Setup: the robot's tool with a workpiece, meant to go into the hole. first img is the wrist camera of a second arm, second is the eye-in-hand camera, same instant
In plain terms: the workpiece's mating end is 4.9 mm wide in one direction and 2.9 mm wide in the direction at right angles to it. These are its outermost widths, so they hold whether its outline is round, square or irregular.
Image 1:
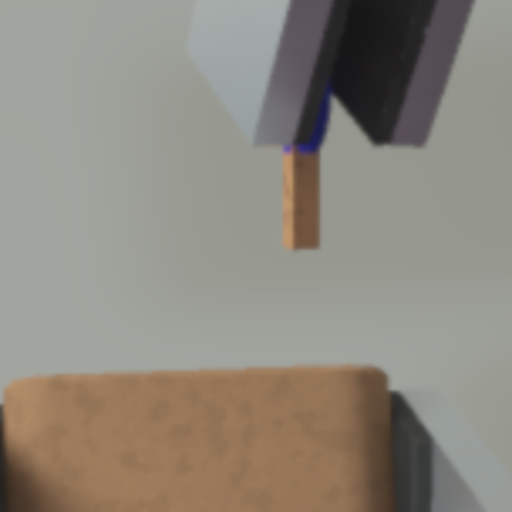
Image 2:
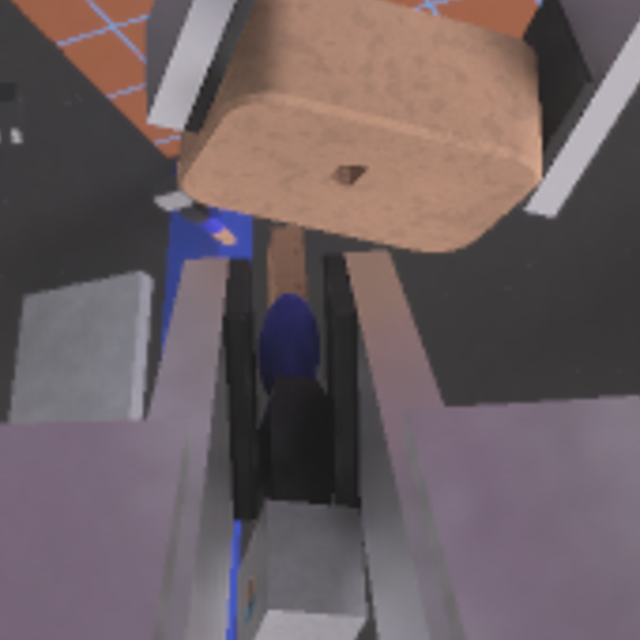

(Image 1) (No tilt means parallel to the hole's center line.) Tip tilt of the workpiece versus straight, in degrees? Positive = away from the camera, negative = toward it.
+19°
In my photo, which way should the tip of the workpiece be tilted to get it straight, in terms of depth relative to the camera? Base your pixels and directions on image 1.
Toward the camera
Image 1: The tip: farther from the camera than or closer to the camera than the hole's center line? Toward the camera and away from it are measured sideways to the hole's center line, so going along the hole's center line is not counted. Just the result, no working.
Closer
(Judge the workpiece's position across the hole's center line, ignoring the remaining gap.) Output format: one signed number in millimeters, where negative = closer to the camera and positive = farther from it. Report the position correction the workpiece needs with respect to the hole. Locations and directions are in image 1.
5
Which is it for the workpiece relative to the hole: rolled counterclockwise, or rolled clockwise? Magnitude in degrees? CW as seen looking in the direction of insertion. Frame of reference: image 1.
Hard to tell from this view: somewhere between 4° counterclockwise and 37° counterclockwise. A closer look or another angle would help.
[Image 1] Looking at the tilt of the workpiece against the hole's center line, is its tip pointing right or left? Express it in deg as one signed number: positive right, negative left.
-3
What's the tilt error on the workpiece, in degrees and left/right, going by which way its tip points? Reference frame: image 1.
3° left
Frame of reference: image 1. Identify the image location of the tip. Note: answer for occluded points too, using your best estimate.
(301, 248)
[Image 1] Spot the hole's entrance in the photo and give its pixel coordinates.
(215, 384)
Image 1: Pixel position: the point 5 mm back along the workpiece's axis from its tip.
(301, 198)
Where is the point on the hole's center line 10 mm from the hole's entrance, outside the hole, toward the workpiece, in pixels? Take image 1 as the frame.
(212, 290)
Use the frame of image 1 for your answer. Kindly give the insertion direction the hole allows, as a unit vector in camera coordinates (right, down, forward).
[0.02, 0.99, -0.17]
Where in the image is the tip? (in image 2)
(283, 239)
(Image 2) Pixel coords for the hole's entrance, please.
(346, 174)
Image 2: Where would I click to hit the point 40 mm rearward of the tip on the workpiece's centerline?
(297, 577)
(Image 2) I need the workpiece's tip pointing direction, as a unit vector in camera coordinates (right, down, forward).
[0.04, -0.68, 0.73]
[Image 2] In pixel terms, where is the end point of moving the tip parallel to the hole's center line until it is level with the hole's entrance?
(289, 132)
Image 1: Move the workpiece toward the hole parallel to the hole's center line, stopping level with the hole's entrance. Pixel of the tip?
(308, 373)
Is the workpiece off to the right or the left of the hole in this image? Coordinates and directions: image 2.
The left
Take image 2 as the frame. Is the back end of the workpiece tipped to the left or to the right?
right
